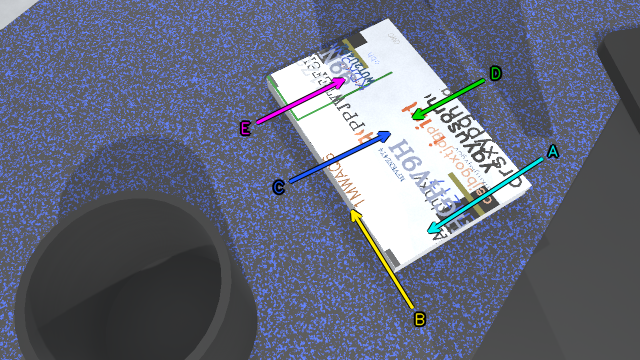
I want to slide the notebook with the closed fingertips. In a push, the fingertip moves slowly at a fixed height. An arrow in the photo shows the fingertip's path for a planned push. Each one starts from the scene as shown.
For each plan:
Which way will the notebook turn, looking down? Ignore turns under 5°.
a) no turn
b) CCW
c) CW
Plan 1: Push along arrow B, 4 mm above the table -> c
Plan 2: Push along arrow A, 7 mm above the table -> c
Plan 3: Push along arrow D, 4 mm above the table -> a
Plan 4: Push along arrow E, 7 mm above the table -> c
